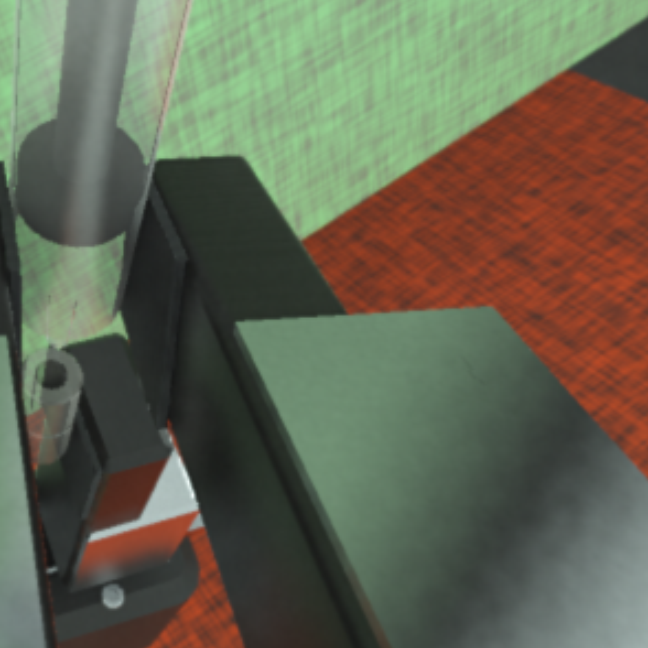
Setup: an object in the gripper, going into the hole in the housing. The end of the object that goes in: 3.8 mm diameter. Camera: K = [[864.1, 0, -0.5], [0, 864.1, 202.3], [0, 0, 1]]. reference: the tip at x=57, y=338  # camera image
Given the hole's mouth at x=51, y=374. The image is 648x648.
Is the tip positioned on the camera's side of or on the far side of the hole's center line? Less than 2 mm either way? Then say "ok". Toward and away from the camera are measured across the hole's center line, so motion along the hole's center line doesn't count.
ok
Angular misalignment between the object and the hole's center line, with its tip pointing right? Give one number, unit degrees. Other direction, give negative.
1
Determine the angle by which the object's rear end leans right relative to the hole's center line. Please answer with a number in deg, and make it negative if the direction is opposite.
-1
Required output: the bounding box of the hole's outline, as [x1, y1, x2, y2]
[34, 359, 67, 389]
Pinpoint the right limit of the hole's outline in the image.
x=67, y=377
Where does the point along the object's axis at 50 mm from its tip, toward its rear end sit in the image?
x=92, y=75
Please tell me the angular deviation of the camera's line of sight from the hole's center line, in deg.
27°
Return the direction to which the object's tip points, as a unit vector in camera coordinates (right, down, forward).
[-0.01, 0.62, 0.79]
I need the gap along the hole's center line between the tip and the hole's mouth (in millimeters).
8 mm
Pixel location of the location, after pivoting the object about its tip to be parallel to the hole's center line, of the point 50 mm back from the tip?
x=102, y=74
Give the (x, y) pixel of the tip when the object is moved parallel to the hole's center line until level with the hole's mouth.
x=52, y=366
